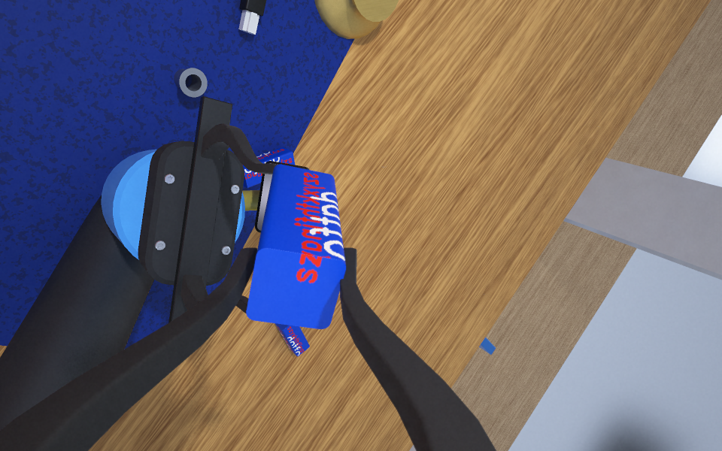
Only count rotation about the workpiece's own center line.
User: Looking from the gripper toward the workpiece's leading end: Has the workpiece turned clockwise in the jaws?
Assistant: yes
